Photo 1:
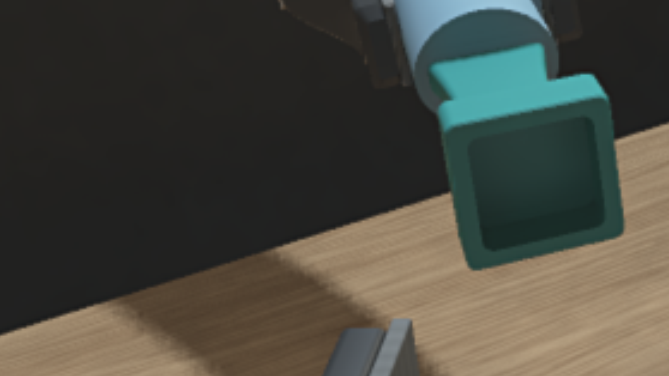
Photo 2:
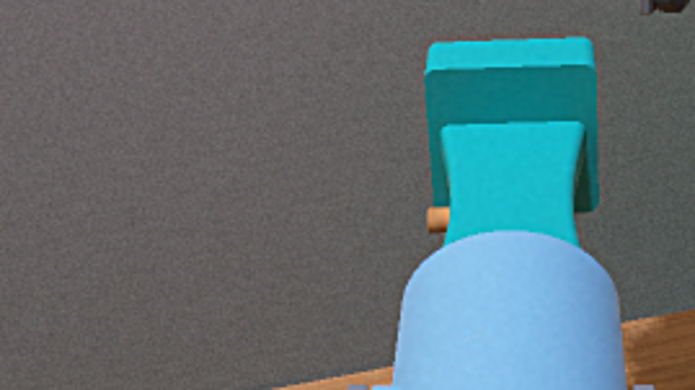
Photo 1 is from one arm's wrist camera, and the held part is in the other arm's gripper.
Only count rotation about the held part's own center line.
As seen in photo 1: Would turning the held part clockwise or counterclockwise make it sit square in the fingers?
Counterclockwise
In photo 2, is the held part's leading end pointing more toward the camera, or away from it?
Away
